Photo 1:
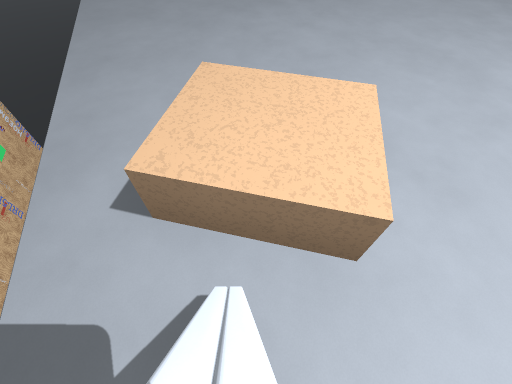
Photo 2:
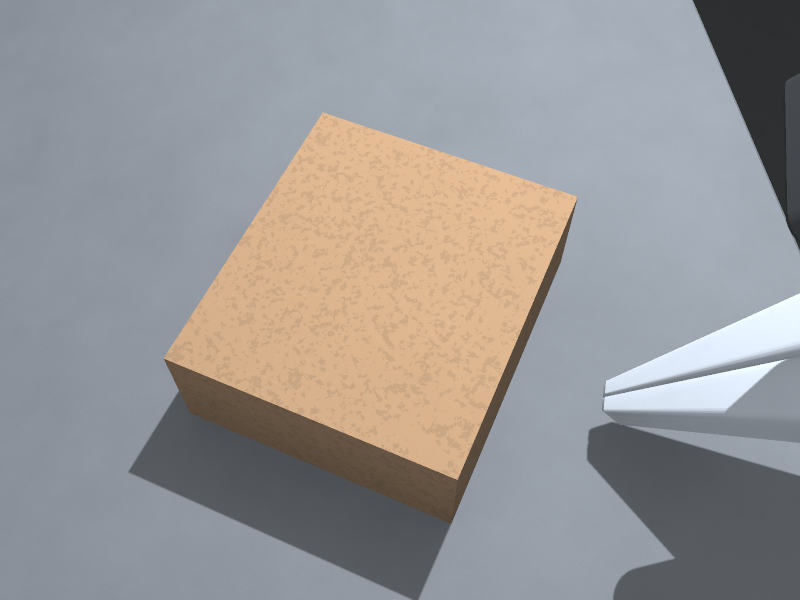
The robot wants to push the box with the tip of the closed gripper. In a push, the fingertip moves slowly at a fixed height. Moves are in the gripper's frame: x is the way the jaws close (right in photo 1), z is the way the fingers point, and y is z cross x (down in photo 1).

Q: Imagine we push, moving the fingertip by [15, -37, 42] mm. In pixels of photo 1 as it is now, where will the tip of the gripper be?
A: [258, 199]

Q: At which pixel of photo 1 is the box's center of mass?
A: [269, 148]

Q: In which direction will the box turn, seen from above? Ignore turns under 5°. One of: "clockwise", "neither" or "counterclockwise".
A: neither
